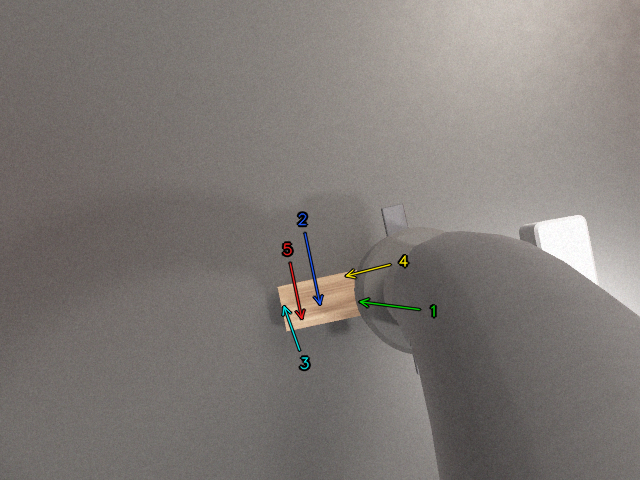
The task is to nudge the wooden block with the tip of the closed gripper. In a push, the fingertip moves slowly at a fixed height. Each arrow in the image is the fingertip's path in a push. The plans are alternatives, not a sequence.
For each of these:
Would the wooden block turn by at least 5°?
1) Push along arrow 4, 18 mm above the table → Yes.
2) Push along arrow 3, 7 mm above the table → Yes.
